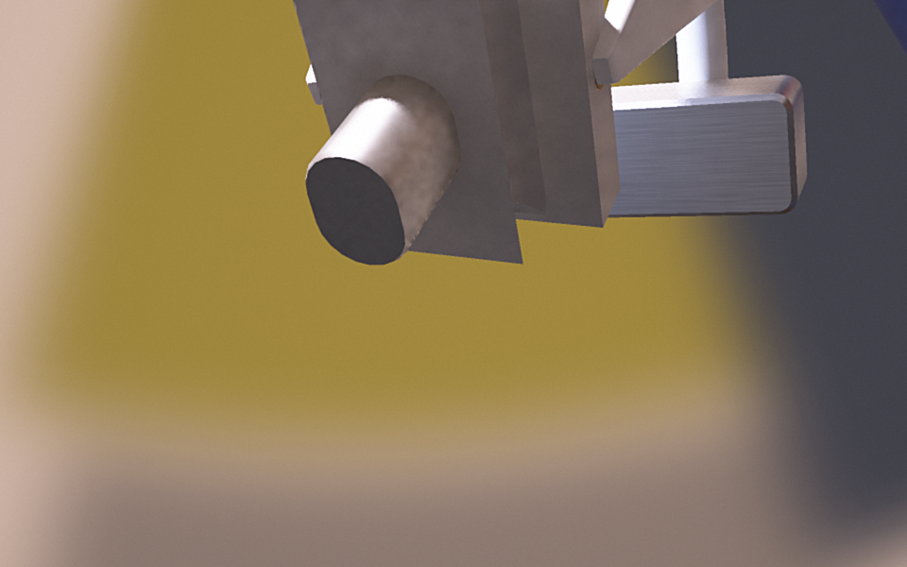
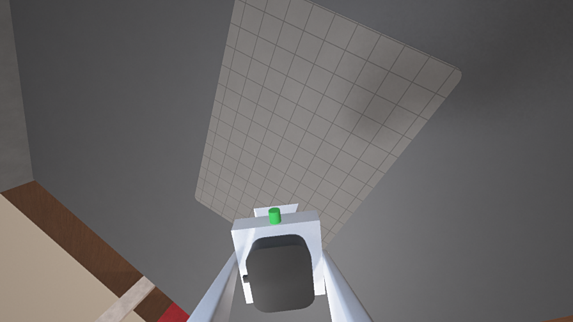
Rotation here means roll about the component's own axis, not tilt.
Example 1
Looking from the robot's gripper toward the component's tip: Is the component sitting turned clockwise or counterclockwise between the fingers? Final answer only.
Counterclockwise

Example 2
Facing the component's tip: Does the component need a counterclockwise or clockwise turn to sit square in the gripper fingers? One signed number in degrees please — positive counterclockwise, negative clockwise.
+7
